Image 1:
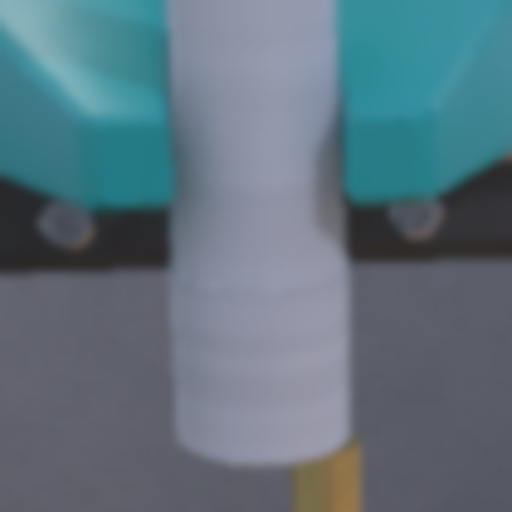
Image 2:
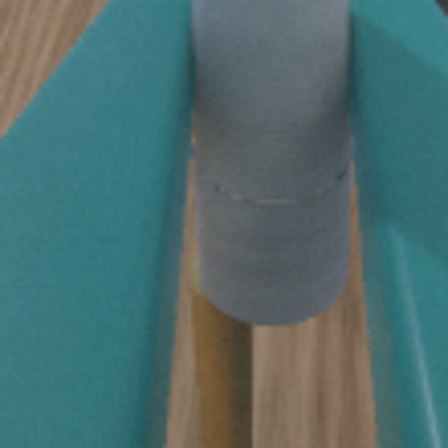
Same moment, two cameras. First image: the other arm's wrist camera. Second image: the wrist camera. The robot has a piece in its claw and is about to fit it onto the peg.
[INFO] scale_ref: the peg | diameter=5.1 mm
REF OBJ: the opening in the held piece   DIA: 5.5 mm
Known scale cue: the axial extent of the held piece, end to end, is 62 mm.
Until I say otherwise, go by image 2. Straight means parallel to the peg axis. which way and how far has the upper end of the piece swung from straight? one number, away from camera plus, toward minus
+5°

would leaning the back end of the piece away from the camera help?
no

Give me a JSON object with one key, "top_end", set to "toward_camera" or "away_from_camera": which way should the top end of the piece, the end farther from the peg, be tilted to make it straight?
{"top_end": "toward_camera"}

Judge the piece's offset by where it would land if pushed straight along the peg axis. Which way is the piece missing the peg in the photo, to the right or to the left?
It's missing it to the right.
